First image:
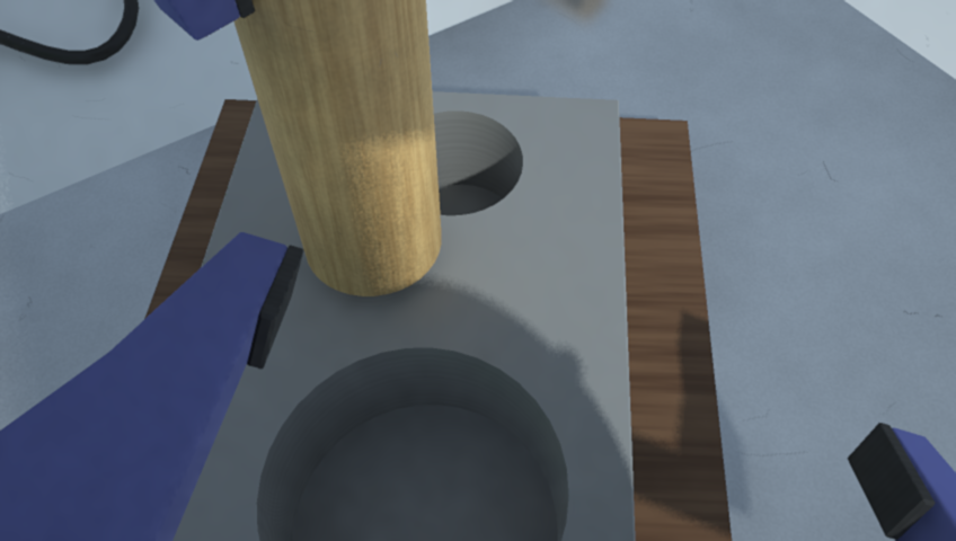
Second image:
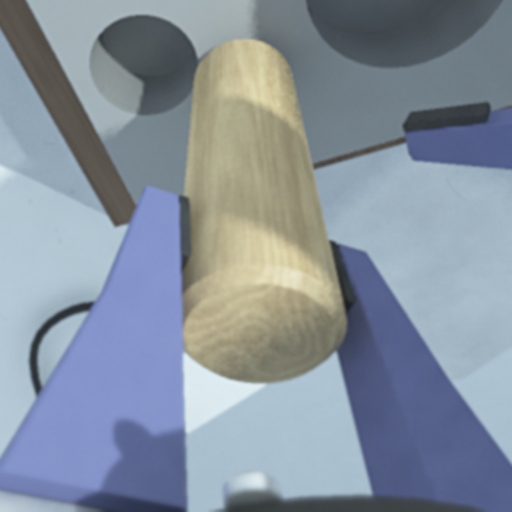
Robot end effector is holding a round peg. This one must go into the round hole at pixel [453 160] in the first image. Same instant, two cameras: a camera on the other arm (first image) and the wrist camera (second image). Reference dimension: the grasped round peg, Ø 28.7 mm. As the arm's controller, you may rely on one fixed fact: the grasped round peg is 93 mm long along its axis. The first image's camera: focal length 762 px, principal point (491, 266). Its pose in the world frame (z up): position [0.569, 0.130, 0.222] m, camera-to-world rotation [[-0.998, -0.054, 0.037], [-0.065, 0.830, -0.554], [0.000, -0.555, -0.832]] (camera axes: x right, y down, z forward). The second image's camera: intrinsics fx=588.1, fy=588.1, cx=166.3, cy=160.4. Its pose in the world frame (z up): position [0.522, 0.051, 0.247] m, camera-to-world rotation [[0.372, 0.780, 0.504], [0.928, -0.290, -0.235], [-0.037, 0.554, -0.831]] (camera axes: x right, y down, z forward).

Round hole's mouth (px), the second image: (143, 67)
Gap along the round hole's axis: 0.7 mm
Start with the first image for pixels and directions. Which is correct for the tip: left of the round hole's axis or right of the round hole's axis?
Left
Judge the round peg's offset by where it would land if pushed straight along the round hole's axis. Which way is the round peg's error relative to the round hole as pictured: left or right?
Left
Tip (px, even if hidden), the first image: (374, 245)
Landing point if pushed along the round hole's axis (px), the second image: (242, 81)
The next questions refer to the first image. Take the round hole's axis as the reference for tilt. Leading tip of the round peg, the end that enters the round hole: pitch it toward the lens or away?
Away
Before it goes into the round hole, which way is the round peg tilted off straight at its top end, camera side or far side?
Far side
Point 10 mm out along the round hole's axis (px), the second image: (141, 82)
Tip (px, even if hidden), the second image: (242, 82)
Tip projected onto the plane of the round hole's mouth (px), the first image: (375, 247)
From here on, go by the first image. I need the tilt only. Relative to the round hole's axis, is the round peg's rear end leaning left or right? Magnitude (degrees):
1.1° right
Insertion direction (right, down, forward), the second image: [0.04, -0.55, 0.83]
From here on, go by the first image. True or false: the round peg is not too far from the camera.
True
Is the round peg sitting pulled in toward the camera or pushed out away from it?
Pulled in toward the camera, 21.8 mm.
